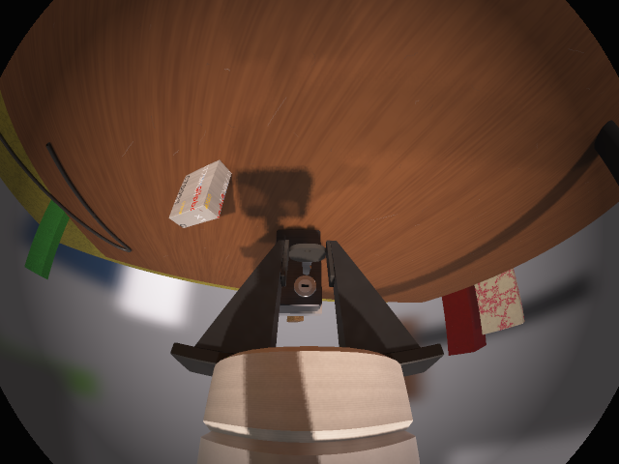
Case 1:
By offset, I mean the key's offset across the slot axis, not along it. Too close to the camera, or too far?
Too far.
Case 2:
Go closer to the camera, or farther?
Closer.
